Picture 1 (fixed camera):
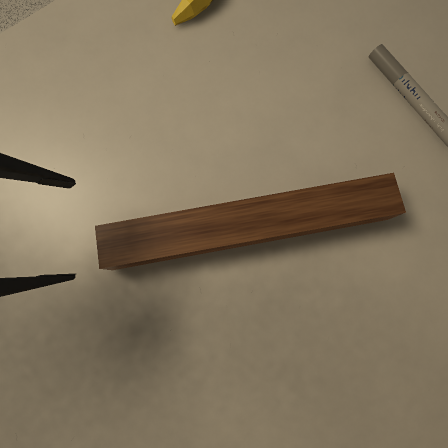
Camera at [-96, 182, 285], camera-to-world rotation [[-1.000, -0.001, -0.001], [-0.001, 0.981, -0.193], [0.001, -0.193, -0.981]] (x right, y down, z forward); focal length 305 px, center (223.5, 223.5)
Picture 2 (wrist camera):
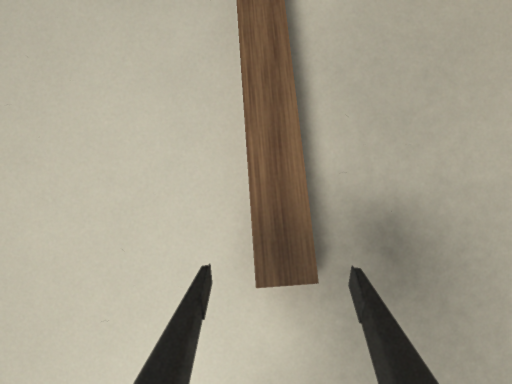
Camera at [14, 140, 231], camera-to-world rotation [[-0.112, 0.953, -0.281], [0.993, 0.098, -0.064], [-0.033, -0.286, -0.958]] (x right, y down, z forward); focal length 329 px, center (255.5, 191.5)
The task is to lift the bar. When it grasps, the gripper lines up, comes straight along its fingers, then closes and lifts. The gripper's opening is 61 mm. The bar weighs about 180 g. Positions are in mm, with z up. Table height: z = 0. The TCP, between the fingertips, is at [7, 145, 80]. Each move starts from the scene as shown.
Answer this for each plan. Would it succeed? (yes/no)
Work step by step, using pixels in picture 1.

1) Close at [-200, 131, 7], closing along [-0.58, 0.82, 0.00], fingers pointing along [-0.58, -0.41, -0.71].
Open fingertips: [315, 202] and [357, 254]
Their height above the table: 7 mm
Way in: a finger hits the bar at [295, 214].
Answer: no

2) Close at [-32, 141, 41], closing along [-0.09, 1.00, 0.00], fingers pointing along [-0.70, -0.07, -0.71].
Open fingertips: [143, 197] and [146, 271]
Their height above the table: 41 mm
Way in: clear.
Between the pads: nothing. They close 10 mm short of it.
Answer: no

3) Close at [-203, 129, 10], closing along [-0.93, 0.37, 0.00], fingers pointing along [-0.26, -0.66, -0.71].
Open fingertips: [308, 212] and [372, 237]
Their height above the table: 10 mm
Way in: a finger hits the bar at [303, 231].
Answer: no

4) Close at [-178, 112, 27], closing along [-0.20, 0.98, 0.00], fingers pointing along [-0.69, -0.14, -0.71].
Open fingertips: [309, 170] and [327, 236]
Their height above the table: 27 mm
Way in: clear.
The fingers overlap it by 10 mm from their tips.
Width at the pads: 36 mm
Once gripped, the pads press on it head-on.
Weight: about 180 g
Center of mass: [249, 222]
The pads can hold that.
Answer: yes

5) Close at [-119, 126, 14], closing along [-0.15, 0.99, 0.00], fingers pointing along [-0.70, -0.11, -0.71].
Open fingertips: [243, 189] and [255, 254]
Their height above the table: 14 mm
Way in: clear.
The fingers overlap it by 29 mm from their tips.
Width at the pads: 36 mm
Once gripped, the pads press on it head-on.
Weight: about 180 g
Center of mass: [249, 222]
The pads can hold that.
Answer: yes
